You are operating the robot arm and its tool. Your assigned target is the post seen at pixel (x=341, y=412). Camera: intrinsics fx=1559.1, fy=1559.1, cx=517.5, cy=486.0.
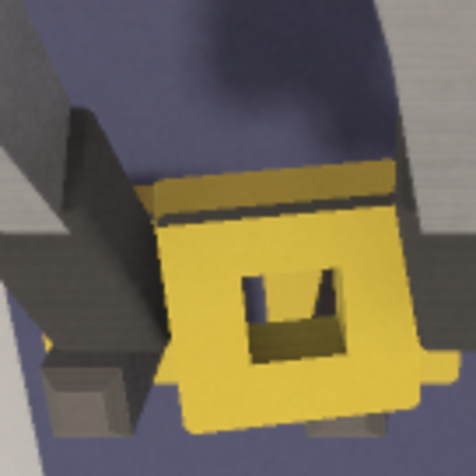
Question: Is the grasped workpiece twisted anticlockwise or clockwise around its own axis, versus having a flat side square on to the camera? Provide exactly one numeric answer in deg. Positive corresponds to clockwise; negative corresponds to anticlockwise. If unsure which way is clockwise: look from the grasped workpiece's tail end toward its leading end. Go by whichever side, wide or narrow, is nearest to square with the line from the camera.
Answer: 7
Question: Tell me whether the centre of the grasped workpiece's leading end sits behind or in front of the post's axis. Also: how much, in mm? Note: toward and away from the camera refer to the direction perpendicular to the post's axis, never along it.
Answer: in front, 13.6 mm
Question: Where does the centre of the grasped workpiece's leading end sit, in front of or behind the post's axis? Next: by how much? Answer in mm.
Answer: in front, 13.6 mm
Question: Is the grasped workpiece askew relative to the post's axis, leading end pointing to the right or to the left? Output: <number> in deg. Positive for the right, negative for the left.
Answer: -12
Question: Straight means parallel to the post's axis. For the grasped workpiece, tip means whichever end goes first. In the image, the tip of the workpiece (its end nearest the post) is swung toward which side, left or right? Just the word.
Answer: left
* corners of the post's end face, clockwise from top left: (316, 392), (363, 392), (366, 431), (320, 431)
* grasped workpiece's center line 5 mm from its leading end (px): (293, 308)
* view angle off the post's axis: 32°
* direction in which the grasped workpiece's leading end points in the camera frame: [-0.22, -0.56, 0.80]
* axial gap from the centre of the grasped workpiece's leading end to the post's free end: 4.2 mm
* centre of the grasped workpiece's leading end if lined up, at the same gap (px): (337, 438)
